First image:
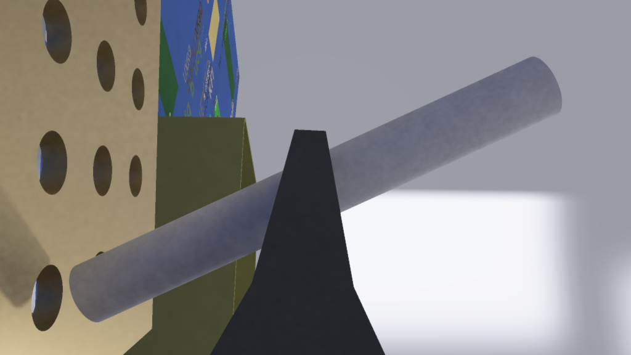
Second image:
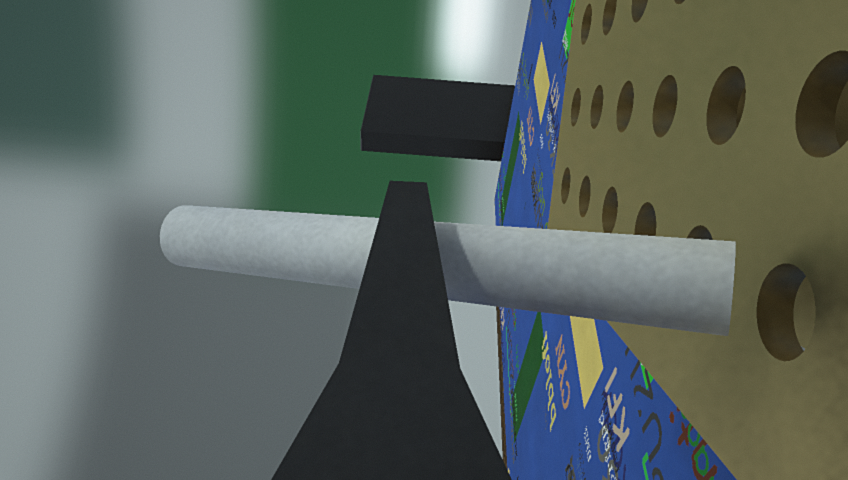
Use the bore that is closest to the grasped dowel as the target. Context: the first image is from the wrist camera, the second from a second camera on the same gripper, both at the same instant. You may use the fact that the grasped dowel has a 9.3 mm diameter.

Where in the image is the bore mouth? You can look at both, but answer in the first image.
(48, 297)
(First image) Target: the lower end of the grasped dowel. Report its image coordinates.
(89, 292)
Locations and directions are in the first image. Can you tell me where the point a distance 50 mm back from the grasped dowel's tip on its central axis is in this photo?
(391, 155)
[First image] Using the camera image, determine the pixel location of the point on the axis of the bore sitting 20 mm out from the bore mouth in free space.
(185, 298)
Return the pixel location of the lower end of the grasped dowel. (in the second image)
(731, 288)
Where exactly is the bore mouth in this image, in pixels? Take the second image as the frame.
(783, 311)
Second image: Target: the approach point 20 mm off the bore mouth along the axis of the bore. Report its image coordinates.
(579, 295)
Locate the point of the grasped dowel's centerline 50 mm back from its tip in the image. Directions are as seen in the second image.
(314, 248)
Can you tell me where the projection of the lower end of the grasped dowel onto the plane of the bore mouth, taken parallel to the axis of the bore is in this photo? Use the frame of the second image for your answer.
(785, 293)
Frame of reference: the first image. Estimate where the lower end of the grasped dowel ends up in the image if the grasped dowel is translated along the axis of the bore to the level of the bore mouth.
(53, 292)
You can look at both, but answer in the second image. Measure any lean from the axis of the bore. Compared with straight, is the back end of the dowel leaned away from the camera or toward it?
Away from the camera
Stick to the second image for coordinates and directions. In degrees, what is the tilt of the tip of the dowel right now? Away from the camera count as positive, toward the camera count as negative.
-26°
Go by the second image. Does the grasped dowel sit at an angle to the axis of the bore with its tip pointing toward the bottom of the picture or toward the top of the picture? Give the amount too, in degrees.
down, 2 degrees
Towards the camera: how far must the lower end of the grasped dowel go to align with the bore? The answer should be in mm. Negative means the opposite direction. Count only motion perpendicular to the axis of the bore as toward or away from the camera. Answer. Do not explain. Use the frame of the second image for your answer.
-0.1
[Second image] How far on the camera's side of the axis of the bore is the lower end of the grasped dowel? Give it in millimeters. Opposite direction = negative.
0.1
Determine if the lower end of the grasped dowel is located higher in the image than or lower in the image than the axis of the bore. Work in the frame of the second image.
higher
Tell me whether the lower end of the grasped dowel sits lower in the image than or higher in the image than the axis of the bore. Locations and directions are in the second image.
higher
